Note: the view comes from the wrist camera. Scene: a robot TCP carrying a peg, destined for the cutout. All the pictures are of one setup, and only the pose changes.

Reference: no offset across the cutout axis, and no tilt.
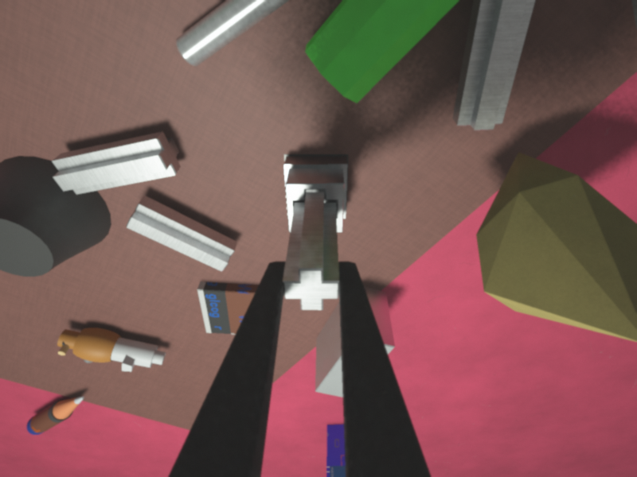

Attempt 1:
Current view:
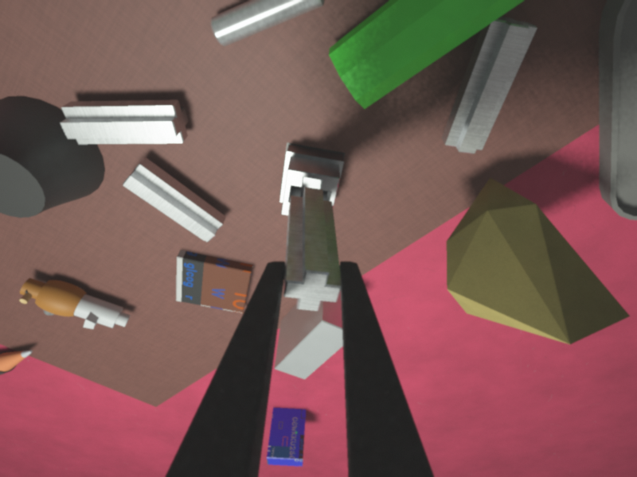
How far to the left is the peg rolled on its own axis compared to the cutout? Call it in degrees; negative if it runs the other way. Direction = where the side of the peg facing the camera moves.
0

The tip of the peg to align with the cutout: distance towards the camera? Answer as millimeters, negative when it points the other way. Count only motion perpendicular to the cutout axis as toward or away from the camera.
-5

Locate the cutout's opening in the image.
(309, 197)

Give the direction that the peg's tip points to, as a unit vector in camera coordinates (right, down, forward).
[-0.03, -0.61, 0.79]

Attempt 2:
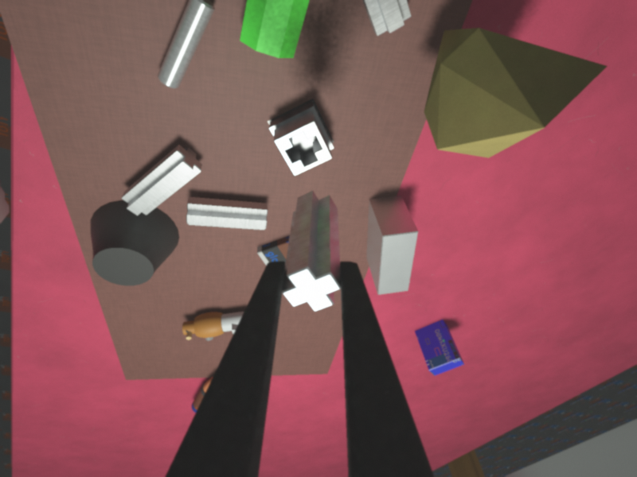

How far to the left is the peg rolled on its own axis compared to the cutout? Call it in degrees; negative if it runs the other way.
3

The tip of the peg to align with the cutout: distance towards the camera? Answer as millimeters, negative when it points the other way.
1

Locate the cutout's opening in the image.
(303, 149)

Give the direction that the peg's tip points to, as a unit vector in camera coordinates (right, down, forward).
[0.02, -0.57, 0.82]

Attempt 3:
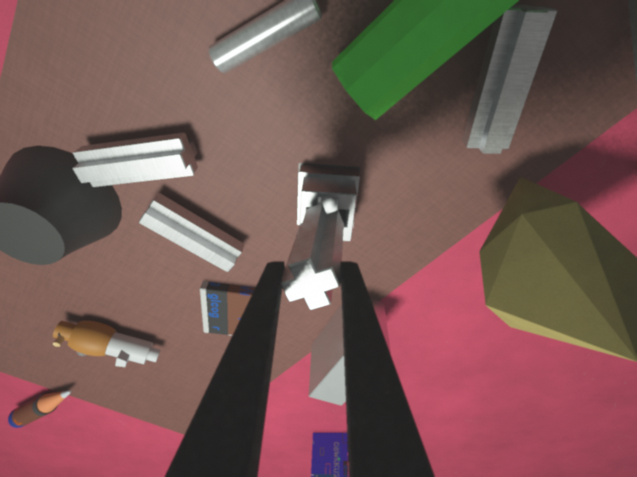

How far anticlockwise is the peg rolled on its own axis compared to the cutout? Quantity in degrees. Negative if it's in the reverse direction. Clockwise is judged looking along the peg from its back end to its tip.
26

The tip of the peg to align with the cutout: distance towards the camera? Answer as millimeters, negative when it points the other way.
1

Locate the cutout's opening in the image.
(326, 217)

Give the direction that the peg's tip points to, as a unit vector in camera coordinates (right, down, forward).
[0.09, -0.42, 0.91]
